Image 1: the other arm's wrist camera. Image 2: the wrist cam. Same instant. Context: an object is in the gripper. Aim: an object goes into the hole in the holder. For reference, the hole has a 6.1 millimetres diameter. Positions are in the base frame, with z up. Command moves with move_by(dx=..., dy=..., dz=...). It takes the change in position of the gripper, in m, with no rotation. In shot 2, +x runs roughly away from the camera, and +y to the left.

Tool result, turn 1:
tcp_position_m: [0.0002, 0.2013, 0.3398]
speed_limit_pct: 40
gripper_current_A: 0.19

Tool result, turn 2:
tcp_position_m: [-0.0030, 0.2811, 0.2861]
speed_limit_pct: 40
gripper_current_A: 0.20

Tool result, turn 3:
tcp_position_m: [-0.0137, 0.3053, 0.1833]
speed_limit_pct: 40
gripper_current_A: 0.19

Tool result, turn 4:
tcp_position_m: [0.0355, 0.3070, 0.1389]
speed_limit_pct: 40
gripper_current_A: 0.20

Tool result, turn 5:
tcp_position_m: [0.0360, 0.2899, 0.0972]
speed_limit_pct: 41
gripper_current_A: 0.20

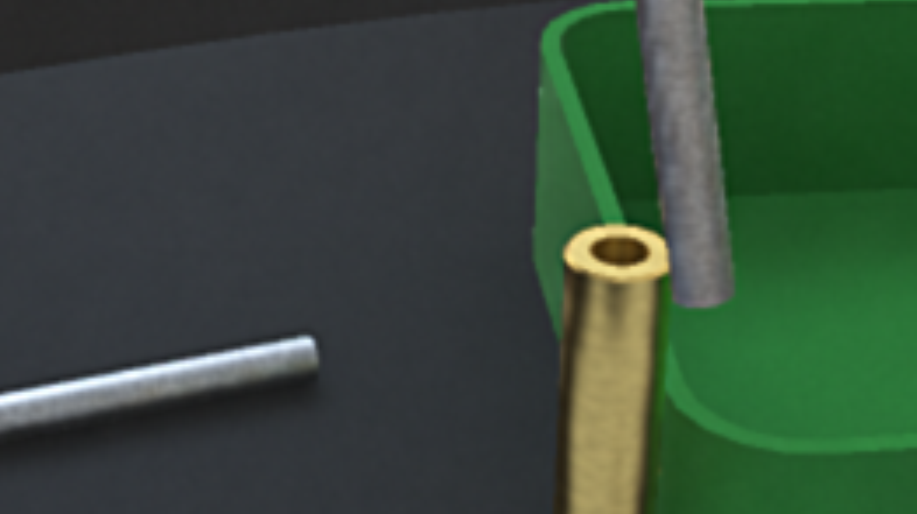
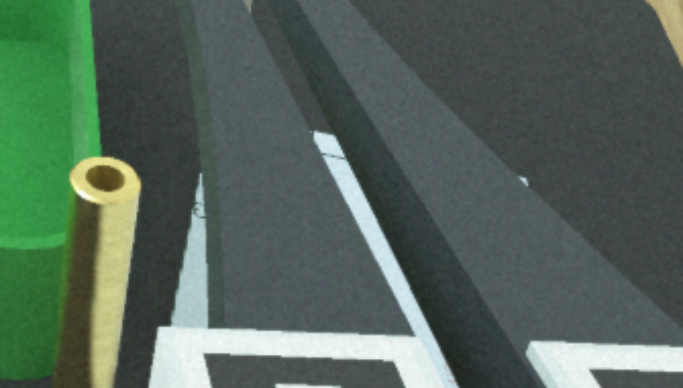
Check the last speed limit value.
41%
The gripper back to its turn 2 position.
move_by(dx=-0.0390, dy=-0.0088, dz=0.1889)
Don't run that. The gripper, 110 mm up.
move_by(dx=0.0000, dy=0.0000, dz=0.1100)
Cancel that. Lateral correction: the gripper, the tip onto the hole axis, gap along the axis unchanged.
move_by(dx=-0.0049, dy=0.0172, dz=0.0000)
